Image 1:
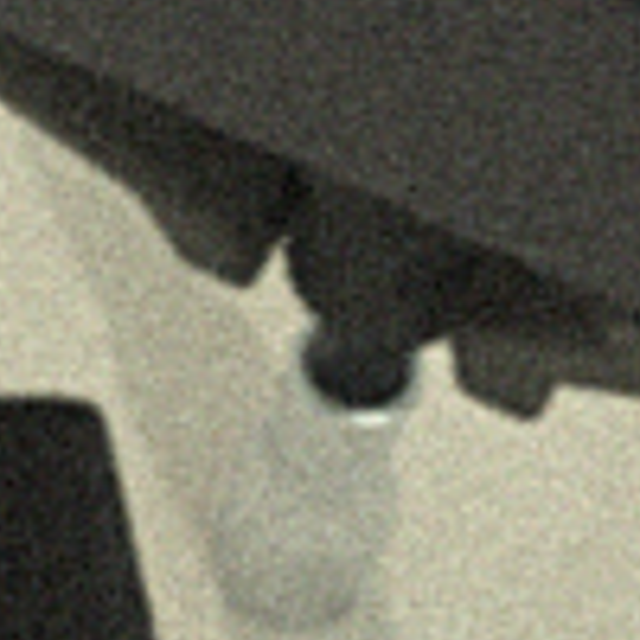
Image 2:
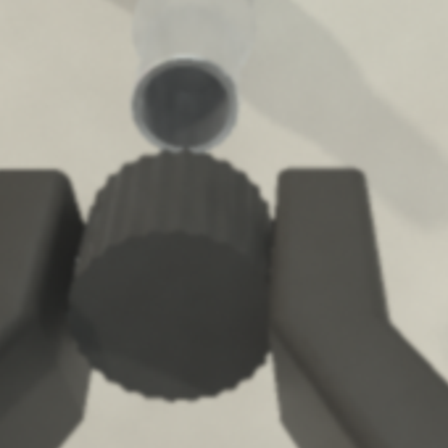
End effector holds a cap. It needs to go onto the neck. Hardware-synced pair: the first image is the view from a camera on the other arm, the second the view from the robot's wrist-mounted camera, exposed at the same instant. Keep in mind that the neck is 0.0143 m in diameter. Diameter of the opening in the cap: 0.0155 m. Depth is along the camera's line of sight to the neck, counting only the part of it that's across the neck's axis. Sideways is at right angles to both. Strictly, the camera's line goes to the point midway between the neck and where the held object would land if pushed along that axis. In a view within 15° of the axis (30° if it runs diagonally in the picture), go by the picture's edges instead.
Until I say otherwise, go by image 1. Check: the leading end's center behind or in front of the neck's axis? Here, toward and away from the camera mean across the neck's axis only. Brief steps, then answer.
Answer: Image 1: leading end at (388, 258), neck at (358, 361)
Image 2: leading end at (180, 233), neck at (185, 107)
Let g be the gap along the axis, d the offset away from image 1's camera, and s the offset to the right in image 1
s ≈ -0.4 mm
In image 1 it looks 10.0 mm out along the axis: 0.51 g + 0.86 d = 10.0
In image 2 it looks 13.4 mm out along the axis: 0.42 g - 0.84 d - 0.35 s = 13.4
Solving: g = 25.1 mm, d = -3.2 mm
Final answer: in front
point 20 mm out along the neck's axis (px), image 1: (393, 260)
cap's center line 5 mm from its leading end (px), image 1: (398, 230)
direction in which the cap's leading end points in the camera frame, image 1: [0.00, 0.44, 0.90]
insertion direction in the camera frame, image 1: [0.00, 0.44, 0.90]
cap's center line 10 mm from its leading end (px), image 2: (176, 286)
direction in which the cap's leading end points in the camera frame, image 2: [-0.11, -0.51, 0.85]
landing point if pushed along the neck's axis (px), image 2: (189, 130)
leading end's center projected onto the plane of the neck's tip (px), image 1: (345, 386)
